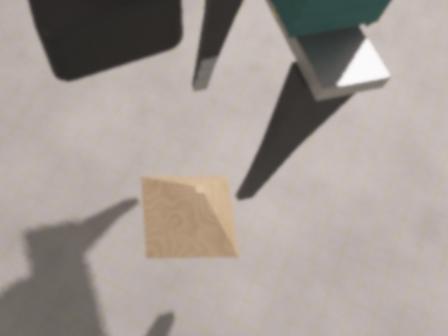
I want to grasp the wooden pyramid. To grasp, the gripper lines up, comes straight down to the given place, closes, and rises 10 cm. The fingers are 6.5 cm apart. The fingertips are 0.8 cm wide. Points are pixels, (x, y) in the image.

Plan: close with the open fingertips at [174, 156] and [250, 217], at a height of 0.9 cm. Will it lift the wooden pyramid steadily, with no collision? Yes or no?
No
